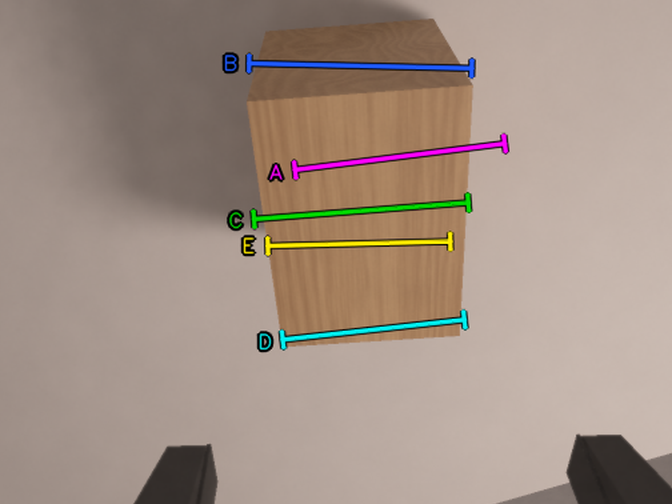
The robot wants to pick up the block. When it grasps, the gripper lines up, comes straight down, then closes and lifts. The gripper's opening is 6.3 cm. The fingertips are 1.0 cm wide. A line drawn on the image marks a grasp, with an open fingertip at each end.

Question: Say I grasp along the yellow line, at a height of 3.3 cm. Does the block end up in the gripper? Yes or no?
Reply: Yes
